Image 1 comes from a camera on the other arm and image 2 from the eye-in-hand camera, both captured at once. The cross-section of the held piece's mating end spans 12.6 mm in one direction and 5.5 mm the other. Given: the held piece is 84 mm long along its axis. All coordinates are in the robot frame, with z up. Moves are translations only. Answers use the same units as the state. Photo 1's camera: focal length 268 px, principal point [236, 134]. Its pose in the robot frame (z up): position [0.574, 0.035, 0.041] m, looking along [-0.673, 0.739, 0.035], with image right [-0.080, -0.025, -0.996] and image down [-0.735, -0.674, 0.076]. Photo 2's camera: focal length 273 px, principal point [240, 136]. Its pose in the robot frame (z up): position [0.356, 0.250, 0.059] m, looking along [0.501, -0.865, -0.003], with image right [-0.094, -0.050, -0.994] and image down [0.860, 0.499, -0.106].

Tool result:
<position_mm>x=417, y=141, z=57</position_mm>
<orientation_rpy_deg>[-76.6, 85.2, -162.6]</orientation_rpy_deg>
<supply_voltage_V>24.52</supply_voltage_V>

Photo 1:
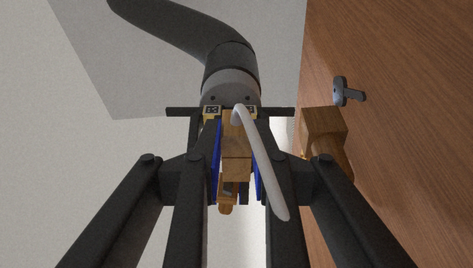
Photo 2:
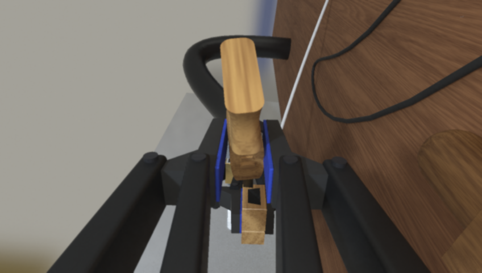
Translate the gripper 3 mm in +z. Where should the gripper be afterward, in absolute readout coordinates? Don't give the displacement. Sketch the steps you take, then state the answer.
Now at x=417, y=141, z=57
Move by x=0, y=0, z=3
x: 417 + 0 = 417
y: 141 + 0 = 141
z: 57 + 3 = 60
So: x=417, y=141, z=60
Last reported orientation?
[-76.6, 85.2, -162.6]
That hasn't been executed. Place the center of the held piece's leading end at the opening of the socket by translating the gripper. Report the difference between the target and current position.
x=12, y=0, z=-5
